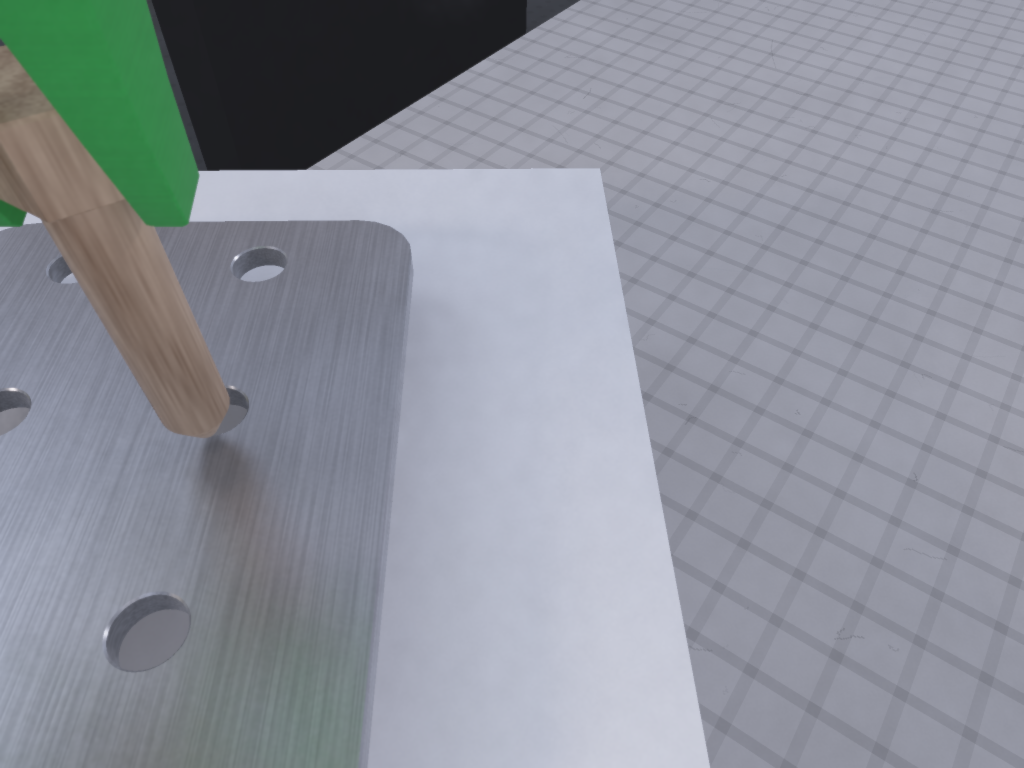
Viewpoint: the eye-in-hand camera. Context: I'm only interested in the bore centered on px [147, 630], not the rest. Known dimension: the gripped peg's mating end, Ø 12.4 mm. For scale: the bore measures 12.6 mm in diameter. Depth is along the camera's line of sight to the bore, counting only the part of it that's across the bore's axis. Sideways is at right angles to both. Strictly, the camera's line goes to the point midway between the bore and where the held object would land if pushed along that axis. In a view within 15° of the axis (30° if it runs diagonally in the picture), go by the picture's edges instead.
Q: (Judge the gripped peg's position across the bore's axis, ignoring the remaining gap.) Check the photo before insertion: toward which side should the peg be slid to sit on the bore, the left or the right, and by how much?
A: The left, 24.1 mm
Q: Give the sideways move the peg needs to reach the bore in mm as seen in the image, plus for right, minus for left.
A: -24.1 mm
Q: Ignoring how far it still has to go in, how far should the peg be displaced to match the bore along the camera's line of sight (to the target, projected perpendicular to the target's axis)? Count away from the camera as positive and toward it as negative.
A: -30.6 mm
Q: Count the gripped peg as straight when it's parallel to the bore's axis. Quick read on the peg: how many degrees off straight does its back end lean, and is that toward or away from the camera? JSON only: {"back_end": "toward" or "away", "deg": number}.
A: {"back_end": "toward", "deg": 6}
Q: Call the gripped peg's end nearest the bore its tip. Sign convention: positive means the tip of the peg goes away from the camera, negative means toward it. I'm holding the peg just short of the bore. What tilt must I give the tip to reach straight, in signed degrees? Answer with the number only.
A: -6
